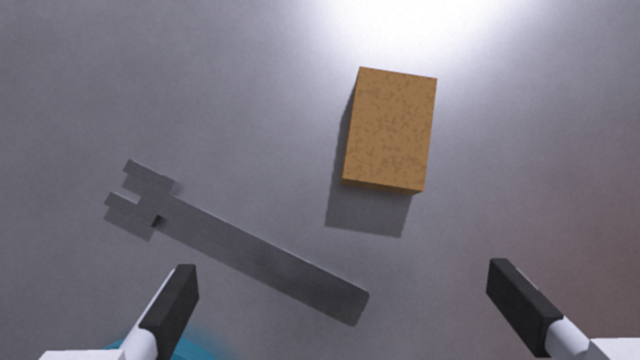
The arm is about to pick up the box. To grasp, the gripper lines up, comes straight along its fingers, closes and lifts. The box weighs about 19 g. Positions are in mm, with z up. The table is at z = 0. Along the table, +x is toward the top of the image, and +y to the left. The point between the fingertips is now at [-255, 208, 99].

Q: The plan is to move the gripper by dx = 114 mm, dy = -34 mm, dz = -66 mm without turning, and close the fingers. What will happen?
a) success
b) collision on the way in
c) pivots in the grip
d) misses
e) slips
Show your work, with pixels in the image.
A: Open fingertips: [304, 59] and [482, 57]
Their height above the table: 33 mm
Way in: clear.
Between the pads: nothing. They close 7 mm short of it.
Answer: d

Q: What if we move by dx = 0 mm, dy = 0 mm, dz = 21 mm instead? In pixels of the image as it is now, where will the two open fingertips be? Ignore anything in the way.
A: [175, 290] and [519, 283]

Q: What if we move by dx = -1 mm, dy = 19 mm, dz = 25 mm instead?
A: [104, 294] and [460, 287]

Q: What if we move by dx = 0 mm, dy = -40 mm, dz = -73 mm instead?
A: [313, 265] and [500, 261]

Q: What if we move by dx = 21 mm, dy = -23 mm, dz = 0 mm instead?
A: [265, 221] and [546, 216]

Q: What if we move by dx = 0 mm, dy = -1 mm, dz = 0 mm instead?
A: [201, 281] and [490, 275]

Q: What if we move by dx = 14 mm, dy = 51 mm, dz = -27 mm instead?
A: [98, 239] and [337, 235]

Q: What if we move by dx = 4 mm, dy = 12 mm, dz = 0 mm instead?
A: [163, 270] and [452, 265]
